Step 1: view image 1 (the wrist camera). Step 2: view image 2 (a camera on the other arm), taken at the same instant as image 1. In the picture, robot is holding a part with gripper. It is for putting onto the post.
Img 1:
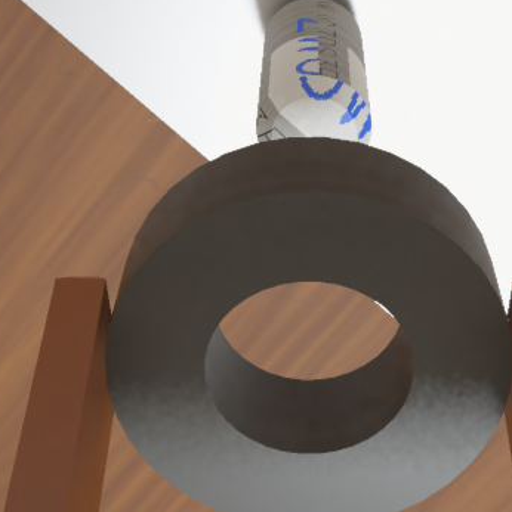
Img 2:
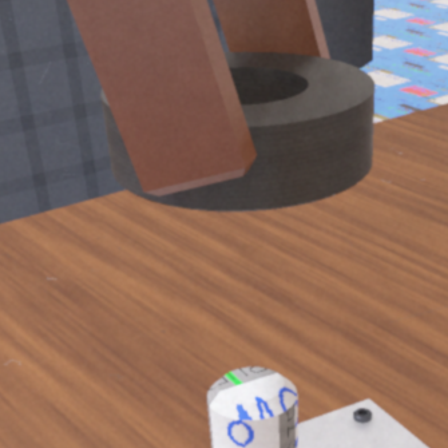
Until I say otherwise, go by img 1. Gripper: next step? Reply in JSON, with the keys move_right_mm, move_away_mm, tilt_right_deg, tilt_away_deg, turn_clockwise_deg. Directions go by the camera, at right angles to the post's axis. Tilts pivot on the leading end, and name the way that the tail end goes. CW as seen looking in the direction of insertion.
{"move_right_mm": 0.6, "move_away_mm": 0.5, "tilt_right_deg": 0, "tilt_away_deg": 0, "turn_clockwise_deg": 0}
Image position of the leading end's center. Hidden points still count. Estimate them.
(309, 301)
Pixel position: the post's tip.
(313, 135)
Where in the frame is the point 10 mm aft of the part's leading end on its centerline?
(309, 370)
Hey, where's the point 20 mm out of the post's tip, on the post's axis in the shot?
(314, 220)
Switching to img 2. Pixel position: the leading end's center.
(243, 163)
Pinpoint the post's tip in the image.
(251, 384)
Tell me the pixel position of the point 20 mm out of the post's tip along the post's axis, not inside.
(244, 268)
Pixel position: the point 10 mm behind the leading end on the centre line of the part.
(238, 85)
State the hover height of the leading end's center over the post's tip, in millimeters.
35 mm
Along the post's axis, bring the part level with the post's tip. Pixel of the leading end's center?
(255, 382)
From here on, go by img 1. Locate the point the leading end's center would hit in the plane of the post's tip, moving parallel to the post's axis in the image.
(309, 131)
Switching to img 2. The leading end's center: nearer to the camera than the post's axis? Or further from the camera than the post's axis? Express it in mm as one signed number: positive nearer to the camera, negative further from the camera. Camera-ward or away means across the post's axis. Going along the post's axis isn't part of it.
0
